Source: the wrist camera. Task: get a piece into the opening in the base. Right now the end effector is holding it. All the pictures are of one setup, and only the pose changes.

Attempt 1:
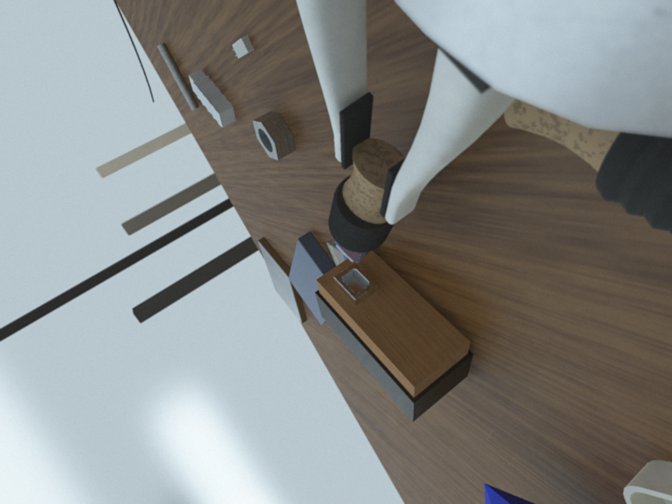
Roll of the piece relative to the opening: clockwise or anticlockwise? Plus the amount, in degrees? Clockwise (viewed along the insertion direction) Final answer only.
Anticlockwise, 8°
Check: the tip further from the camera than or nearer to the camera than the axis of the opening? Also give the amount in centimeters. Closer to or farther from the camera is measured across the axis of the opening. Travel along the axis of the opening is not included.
Nearer, 0.26 cm
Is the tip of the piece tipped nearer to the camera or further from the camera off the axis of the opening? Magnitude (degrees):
Further, 19°
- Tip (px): (349, 249)
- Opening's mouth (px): (355, 280)
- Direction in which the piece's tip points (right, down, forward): [-0.11, 0.33, 0.94]
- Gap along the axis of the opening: 3.16 cm

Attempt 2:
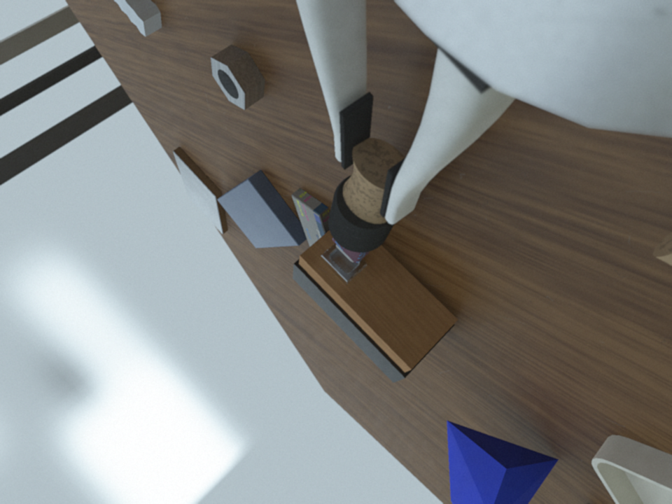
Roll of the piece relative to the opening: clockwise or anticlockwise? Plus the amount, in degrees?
0°
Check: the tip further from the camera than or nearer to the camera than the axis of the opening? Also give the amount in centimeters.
Nearer, 0.02 cm
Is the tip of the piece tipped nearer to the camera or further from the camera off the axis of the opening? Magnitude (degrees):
0°
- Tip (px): (349, 249)
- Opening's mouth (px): (344, 259)
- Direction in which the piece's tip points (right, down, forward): [-0.11, 0.33, 0.94]
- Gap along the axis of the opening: 1.57 cm

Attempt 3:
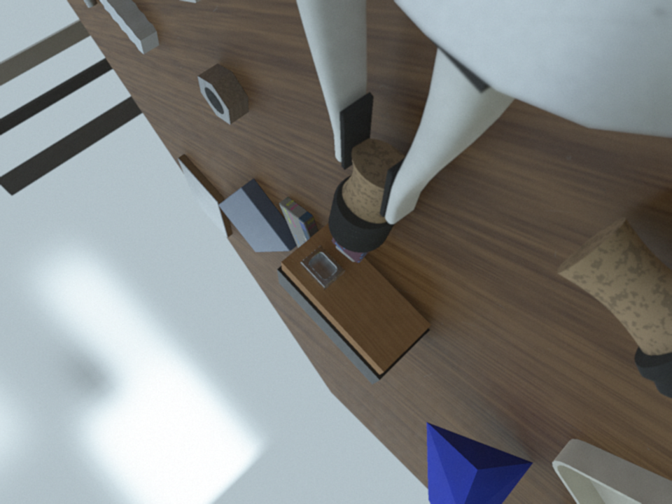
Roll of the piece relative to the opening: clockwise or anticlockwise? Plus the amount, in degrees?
Anticlockwise, 7°
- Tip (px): (349, 249)
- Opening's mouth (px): (322, 265)
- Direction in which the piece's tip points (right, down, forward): [-0.11, 0.33, 0.94]
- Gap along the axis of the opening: 3.02 cm

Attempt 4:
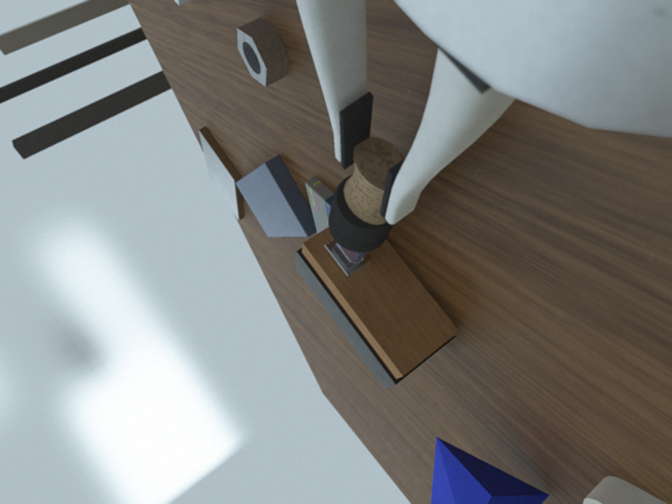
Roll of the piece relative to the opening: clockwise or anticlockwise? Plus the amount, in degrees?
0°
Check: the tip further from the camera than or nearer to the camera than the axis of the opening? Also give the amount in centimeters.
0.00 cm
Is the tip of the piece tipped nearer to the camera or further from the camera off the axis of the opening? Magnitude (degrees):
0°
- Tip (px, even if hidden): (349, 249)
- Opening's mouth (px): (348, 252)
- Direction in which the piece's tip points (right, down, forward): [-0.11, 0.33, 0.94]
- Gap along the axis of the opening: 0.44 cm

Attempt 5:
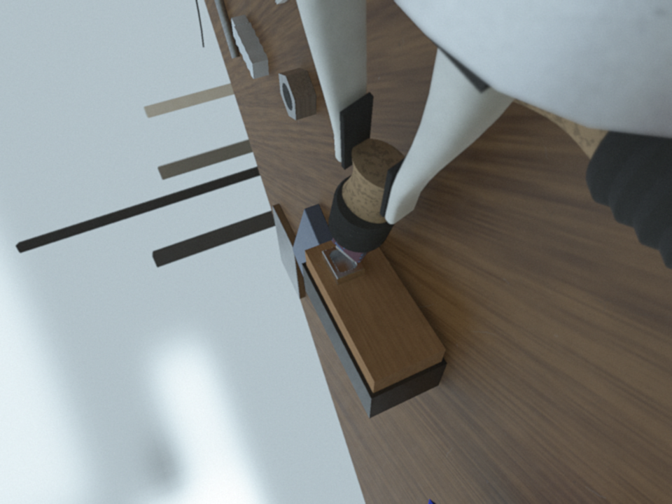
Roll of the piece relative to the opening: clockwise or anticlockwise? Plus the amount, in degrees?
Anticlockwise, 26°
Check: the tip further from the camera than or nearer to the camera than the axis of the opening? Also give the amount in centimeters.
Nearer, 0.32 cm
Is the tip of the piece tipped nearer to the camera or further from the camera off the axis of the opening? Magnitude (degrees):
Further, 17°
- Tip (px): (349, 249)
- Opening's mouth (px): (342, 259)
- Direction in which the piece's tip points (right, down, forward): [-0.11, 0.33, 0.94]
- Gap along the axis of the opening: 1.27 cm

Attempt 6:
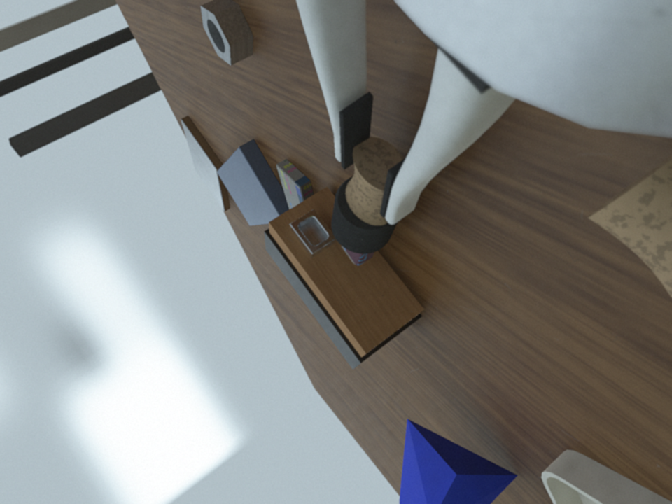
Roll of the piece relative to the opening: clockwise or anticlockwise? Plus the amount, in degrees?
Clockwise, 3°
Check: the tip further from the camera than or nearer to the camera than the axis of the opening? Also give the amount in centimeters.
Nearer, 0.61 cm
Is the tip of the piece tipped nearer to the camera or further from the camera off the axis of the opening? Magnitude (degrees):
0°
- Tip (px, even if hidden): (354, 251)
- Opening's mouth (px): (313, 230)
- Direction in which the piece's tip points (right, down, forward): [-0.07, 0.35, 0.93]
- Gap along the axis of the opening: 0.29 cm

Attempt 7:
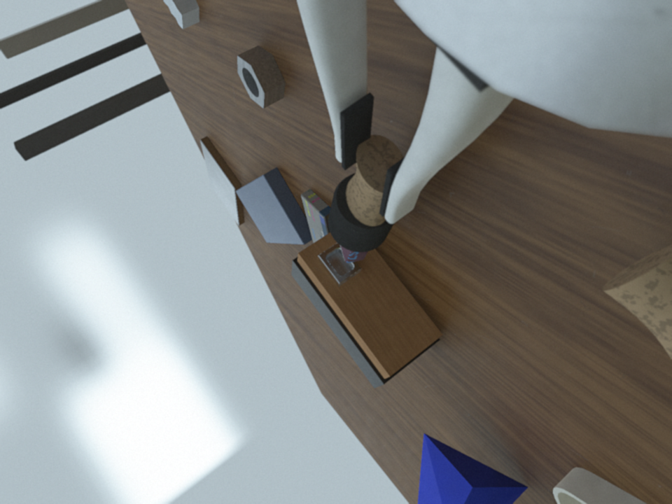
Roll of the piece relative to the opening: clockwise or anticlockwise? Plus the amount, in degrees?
Clockwise, 21°
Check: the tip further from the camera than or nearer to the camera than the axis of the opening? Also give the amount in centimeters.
Nearer, 0.10 cm
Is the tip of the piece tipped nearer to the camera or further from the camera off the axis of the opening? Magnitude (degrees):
0°
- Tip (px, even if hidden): (349, 249)
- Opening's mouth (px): (339, 261)
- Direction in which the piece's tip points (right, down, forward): [-0.11, 0.33, 0.94]
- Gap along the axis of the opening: 2.46 cm

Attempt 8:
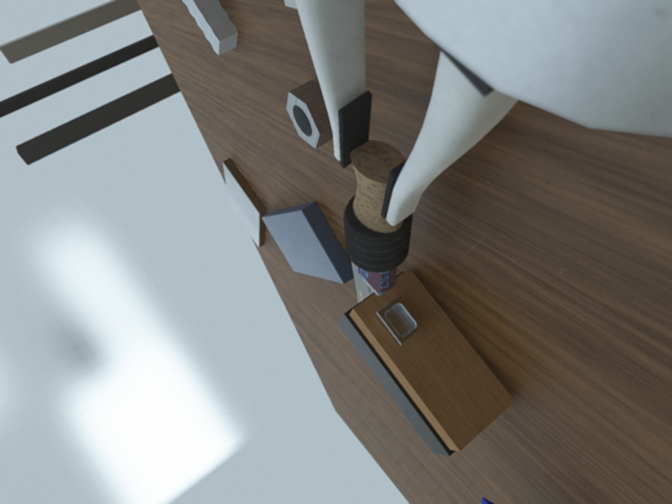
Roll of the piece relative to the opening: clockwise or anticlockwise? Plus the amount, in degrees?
0°
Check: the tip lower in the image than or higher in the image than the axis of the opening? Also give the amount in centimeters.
Higher, 1.53 cm
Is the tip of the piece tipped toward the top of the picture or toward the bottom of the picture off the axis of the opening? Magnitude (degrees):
Down, 14°
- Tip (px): (376, 283)
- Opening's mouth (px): (400, 319)
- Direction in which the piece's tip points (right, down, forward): [0.06, 0.55, 0.83]
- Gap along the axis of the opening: 0.94 cm
